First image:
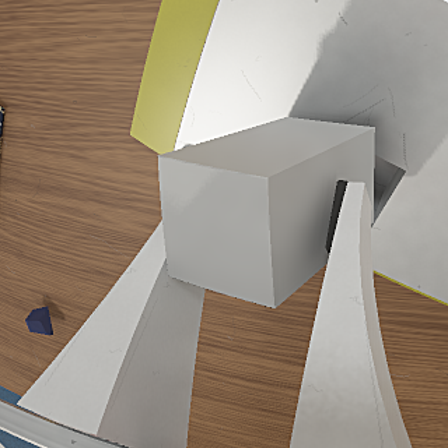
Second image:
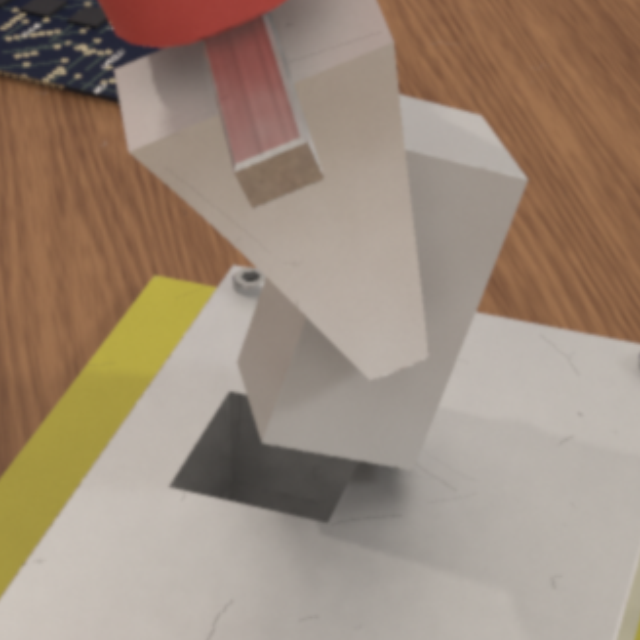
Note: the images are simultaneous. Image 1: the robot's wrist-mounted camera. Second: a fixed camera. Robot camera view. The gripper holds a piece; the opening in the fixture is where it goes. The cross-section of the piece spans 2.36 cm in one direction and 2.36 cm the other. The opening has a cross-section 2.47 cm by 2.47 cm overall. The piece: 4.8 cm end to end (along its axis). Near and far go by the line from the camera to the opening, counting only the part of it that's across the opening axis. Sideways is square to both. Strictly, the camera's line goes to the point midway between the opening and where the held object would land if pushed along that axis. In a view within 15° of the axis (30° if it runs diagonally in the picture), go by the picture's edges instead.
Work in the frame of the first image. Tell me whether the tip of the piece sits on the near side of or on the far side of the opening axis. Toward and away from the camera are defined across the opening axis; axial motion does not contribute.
Near side
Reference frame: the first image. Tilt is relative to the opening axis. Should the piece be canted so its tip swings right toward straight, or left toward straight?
Left
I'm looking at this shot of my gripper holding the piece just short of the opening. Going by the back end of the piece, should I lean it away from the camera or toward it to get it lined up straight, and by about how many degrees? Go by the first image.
Away from the camera, 14.2°
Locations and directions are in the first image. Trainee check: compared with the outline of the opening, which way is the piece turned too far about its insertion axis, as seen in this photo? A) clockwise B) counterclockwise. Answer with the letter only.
B
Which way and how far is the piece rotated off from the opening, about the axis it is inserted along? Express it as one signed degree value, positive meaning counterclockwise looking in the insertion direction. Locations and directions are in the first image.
+28.8°
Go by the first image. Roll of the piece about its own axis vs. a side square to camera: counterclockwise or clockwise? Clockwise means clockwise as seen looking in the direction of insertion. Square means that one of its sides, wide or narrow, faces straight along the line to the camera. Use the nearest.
Clockwise
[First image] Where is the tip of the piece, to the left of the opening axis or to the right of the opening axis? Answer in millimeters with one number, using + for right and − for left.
-4.6
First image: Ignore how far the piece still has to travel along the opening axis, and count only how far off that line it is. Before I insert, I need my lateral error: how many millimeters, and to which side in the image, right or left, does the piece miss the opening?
4.6 mm, left
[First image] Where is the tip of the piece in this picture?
(329, 169)
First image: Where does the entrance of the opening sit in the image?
(343, 181)
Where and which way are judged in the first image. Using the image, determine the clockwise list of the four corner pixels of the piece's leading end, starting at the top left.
(287, 116), (375, 127), (373, 221), (288, 207)
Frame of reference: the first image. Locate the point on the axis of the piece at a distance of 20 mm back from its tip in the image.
(289, 190)
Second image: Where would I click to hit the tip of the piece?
(322, 416)
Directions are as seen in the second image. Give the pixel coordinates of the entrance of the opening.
(276, 454)
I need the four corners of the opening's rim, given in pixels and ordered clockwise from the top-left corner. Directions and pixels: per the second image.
(229, 390), (378, 422), (327, 523), (168, 487)
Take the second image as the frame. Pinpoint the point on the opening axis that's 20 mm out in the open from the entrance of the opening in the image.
(275, 345)
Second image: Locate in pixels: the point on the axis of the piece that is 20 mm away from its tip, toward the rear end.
(365, 300)
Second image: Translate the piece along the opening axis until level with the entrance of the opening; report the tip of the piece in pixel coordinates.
(322, 443)
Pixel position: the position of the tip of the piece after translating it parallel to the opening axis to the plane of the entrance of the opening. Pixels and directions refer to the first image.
(335, 157)
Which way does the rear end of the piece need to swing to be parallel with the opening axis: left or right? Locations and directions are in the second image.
Left
